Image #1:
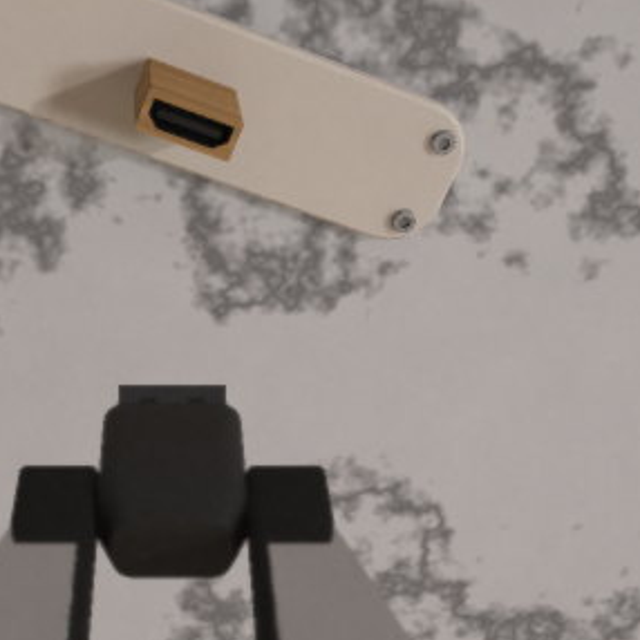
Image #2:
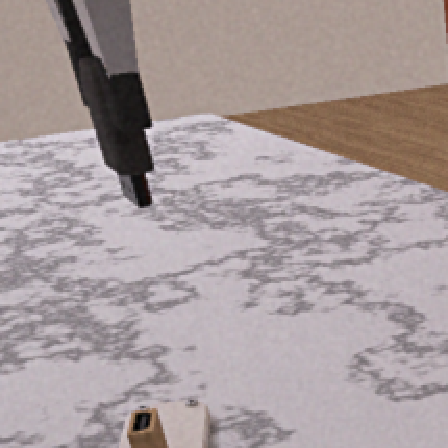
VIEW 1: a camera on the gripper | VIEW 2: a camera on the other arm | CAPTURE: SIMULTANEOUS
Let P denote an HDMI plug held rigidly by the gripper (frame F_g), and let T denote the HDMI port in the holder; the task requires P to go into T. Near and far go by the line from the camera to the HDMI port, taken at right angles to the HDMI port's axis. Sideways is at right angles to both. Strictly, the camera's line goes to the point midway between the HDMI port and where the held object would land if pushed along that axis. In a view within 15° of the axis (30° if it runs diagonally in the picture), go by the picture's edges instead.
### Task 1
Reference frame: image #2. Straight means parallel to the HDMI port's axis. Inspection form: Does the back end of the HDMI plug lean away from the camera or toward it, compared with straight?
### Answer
The back end leans 2° toward the camera.

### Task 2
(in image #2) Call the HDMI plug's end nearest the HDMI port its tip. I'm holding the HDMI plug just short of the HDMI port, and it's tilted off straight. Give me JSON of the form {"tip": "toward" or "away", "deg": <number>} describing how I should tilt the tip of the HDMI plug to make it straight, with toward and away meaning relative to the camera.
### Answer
{"tip": "toward", "deg": 2}

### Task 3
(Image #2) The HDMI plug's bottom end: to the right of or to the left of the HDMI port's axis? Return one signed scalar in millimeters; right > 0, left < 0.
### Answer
15.4

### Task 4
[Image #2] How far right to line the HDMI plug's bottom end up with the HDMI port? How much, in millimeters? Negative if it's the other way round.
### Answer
-15.4

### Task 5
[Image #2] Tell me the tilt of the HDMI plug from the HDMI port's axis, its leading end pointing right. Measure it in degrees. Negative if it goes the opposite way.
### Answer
1

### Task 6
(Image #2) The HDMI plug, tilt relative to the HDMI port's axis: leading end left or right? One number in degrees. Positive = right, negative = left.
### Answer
1

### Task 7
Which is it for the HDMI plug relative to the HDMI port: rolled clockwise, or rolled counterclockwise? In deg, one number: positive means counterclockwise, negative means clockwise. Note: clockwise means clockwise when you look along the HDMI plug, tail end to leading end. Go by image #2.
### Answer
21
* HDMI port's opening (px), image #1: (189, 125)
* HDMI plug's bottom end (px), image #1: (172, 399)
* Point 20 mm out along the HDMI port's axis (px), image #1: (195, 170)
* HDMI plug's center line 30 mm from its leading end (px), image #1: (172, 524)
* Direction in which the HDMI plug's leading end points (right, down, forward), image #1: [0.00, -0.54, 0.84]
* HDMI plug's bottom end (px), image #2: (139, 201)
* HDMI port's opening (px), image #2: (142, 421)
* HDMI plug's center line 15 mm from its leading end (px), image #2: (123, 144)
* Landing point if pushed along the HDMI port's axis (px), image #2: (196, 413)
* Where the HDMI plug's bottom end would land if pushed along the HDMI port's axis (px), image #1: (158, 209)

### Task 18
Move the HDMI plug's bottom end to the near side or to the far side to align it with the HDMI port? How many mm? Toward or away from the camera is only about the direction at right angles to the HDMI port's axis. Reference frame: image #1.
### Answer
Near side, 14.1 mm

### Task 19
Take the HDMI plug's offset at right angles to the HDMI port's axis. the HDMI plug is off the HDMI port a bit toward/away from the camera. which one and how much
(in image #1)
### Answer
away, 14.1 mm
